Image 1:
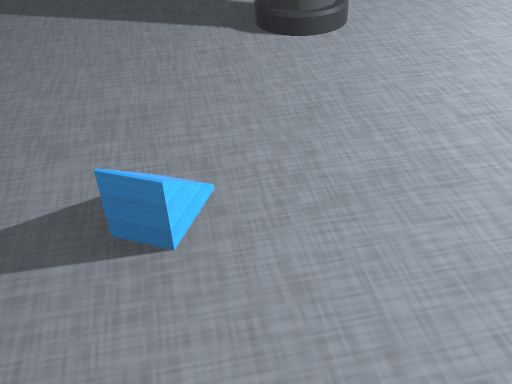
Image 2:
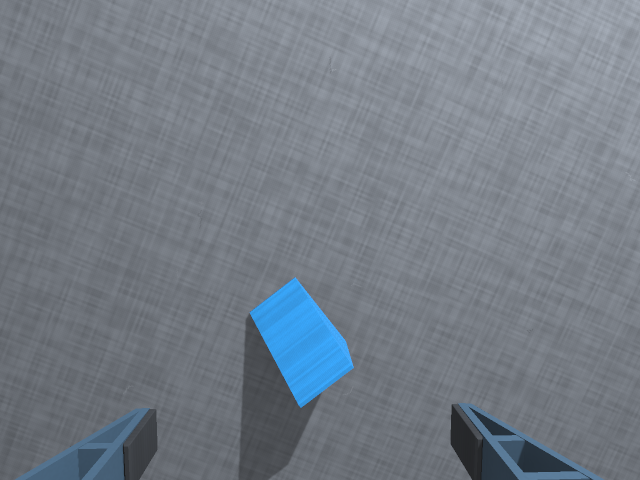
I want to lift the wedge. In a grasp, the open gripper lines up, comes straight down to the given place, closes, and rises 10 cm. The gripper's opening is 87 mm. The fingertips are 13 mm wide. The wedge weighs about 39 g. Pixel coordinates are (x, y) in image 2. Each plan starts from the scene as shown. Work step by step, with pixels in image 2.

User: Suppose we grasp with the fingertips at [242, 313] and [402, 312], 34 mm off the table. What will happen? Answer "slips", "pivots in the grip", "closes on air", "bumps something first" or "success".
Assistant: Way in: clear.
Between the pads: nothing. They close 13 mm short of it.
Answer: closes on air

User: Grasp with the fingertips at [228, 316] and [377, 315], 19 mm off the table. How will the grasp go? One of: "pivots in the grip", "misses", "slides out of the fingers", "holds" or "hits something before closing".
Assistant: Way in: clear.
The fingers overlap it by 9 mm from their tips.
They meet a corner or a slope.
That's too steep for friction to hold.
Answer: slides out of the fingers
